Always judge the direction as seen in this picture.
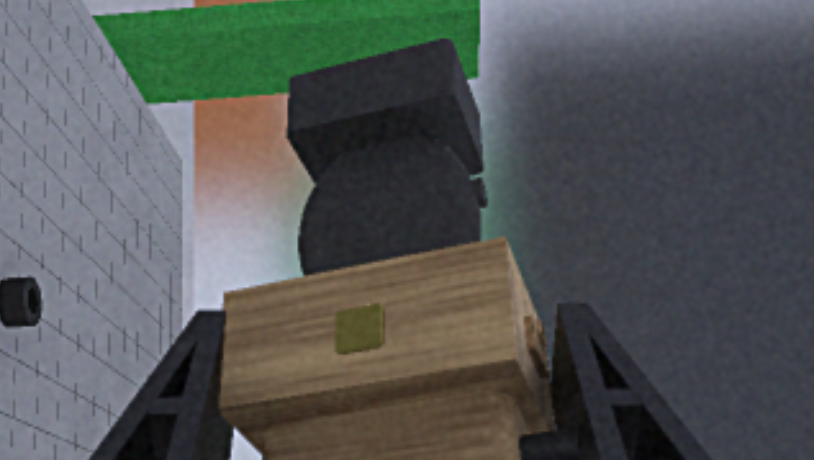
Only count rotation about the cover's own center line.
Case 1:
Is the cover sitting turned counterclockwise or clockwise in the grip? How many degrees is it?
17° counterclockwise

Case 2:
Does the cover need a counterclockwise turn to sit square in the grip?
No
